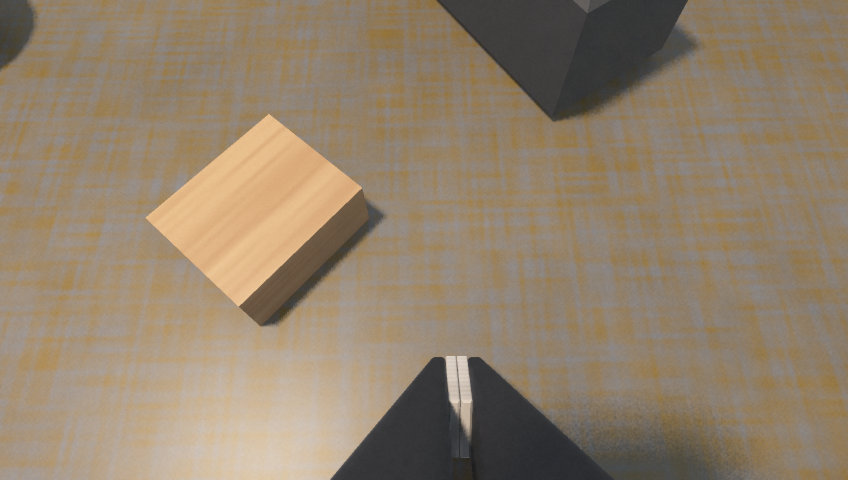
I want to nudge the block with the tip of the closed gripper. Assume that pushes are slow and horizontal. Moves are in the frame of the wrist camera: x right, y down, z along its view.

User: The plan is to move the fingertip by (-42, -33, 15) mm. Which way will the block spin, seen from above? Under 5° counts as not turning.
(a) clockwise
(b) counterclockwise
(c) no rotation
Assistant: c
